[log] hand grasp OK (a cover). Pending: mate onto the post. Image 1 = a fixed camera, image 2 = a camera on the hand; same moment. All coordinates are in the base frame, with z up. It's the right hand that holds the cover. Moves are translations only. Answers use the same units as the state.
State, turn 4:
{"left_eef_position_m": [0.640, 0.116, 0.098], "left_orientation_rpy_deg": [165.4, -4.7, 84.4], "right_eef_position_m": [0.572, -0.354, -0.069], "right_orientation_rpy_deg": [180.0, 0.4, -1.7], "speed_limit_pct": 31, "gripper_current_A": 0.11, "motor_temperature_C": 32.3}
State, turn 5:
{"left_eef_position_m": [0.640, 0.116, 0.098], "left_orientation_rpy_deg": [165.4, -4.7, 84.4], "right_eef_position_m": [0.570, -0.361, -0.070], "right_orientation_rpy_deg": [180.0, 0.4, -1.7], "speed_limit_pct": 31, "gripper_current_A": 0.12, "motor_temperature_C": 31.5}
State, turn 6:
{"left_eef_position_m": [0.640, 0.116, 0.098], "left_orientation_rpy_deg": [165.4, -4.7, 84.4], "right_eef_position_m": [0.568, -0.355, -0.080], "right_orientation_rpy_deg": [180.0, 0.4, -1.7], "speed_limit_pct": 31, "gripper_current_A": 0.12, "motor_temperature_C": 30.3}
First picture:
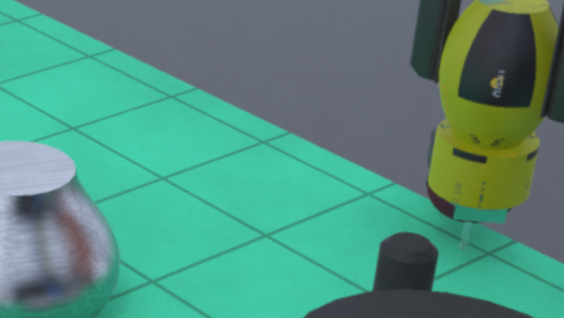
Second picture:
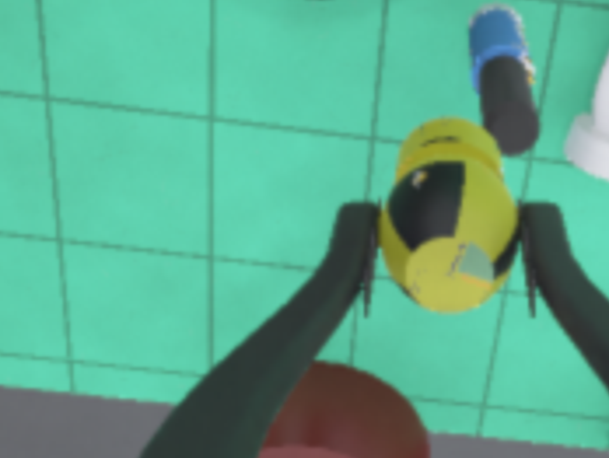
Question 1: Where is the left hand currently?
[0.640, 0.116, 0.098]
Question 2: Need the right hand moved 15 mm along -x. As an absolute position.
[0.553, -0.355, -0.080]
